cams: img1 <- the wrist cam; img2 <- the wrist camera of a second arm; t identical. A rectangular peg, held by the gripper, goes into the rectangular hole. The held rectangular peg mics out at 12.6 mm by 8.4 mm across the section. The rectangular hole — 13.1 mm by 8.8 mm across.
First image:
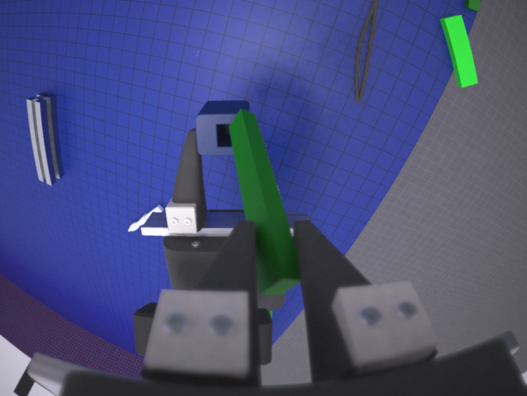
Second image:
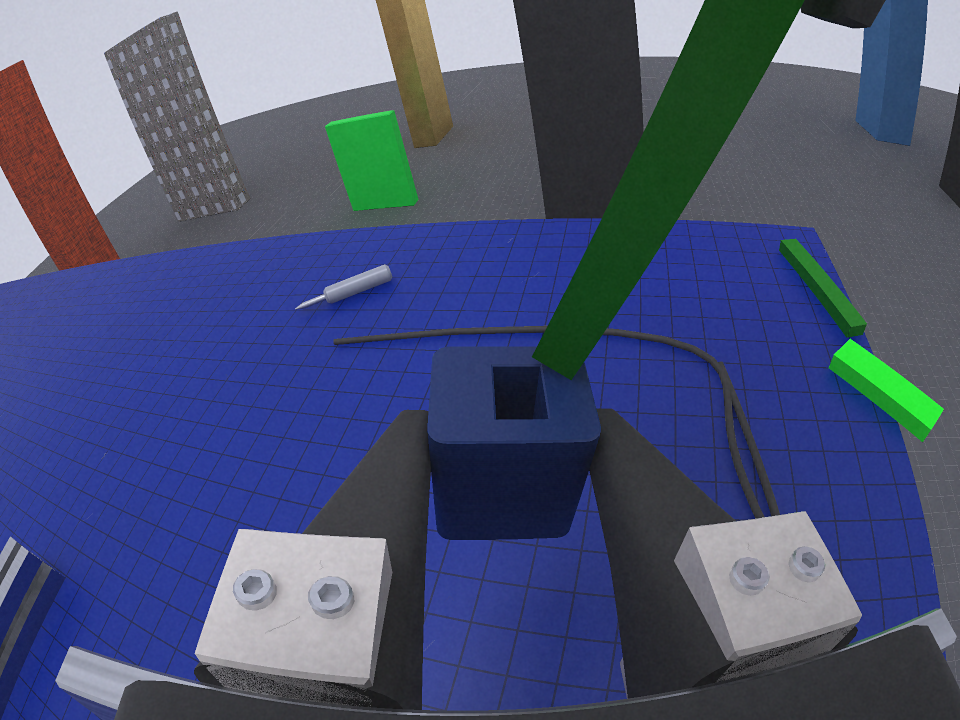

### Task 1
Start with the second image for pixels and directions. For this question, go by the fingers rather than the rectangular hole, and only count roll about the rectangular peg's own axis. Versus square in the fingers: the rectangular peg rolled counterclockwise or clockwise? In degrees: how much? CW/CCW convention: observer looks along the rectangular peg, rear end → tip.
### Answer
31° clockwise
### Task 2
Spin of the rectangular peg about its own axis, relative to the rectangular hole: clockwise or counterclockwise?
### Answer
clockwise
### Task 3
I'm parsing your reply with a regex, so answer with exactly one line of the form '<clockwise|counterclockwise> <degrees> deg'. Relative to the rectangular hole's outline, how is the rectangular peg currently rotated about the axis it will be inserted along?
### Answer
clockwise 29 deg
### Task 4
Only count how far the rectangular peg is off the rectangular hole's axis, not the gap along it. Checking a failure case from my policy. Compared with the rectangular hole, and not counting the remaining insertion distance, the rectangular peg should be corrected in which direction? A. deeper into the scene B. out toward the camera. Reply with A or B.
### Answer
B
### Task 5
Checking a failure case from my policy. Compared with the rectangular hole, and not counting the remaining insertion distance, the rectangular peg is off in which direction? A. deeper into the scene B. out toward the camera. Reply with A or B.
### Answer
A
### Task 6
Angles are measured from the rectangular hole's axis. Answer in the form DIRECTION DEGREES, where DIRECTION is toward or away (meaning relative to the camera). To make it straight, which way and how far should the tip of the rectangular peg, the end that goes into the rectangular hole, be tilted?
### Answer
toward 15
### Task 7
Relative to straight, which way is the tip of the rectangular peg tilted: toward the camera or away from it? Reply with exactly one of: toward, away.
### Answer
away
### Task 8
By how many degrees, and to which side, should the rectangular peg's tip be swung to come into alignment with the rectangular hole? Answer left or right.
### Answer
12 degrees, right
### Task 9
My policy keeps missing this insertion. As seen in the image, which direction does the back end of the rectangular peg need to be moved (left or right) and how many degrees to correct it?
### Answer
Left, 12 degrees
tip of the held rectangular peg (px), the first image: [241, 120]
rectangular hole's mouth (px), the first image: [224, 135]
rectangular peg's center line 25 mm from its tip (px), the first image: [249, 150]
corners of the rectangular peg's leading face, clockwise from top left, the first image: [240, 108], [254, 113], [242, 131], [228, 126]
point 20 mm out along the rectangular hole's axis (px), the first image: [221, 150]
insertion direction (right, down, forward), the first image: [-0.03, -0.54, 0.84]
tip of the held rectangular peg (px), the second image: [564, 345]
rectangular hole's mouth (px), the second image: [519, 390]
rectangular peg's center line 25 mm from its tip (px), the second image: [616, 257]
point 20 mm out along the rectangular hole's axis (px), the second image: [528, 295]
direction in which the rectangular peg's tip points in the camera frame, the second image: [-0.18, 0.51, 0.84]
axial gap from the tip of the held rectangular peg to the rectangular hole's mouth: 2.3 mm
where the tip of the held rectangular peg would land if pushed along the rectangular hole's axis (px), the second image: [562, 355]
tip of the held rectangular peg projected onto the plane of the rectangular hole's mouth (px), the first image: [241, 119]
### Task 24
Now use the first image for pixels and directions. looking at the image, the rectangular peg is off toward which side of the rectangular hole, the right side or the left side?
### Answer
the right side
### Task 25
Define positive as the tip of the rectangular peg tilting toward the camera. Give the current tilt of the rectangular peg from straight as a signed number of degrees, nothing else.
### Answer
15
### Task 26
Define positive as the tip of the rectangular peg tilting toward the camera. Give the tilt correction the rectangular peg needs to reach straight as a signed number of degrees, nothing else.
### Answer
-15
